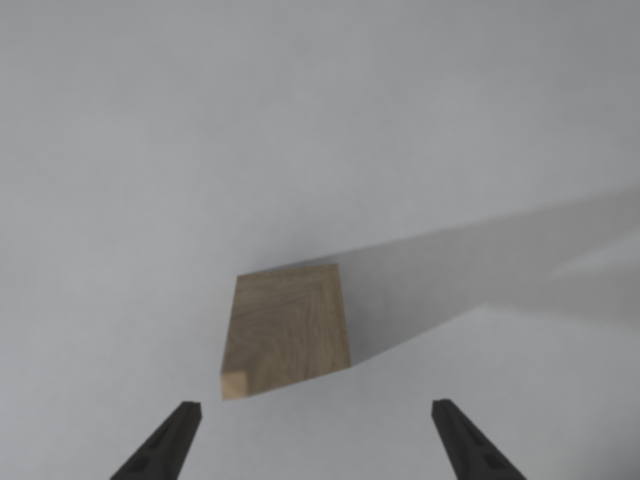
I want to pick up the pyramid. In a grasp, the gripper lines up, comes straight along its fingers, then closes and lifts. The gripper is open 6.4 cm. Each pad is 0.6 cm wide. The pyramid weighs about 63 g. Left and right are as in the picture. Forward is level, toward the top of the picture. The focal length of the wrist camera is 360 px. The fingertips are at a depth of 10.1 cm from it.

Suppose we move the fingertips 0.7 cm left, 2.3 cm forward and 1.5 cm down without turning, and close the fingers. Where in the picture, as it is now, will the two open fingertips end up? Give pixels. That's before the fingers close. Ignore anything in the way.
(197, 320) and (391, 319)

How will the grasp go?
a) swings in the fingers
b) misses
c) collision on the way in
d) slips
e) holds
e

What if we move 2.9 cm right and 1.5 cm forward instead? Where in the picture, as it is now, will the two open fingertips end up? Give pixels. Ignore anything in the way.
(306, 354) and (529, 352)

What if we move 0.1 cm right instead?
(205, 409) and (434, 407)

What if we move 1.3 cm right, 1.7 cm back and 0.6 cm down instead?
(250, 463) and (471, 461)
